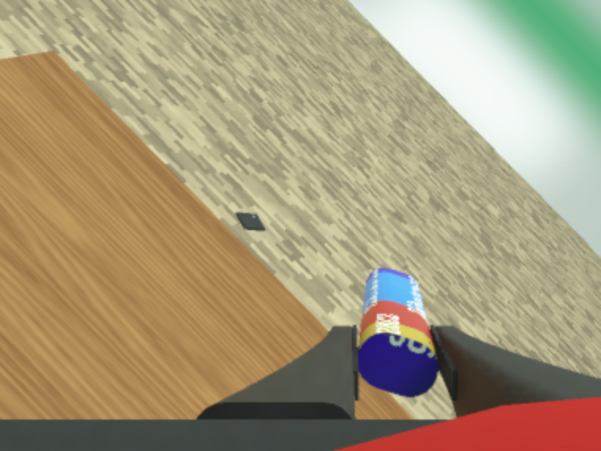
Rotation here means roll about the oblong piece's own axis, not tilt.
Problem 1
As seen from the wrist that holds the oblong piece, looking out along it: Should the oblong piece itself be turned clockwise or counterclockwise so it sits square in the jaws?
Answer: counterclockwise
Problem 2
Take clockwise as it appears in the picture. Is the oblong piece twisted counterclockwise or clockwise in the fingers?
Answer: clockwise
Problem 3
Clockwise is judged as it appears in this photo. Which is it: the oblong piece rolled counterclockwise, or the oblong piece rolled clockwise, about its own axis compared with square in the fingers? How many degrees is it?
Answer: 17° clockwise
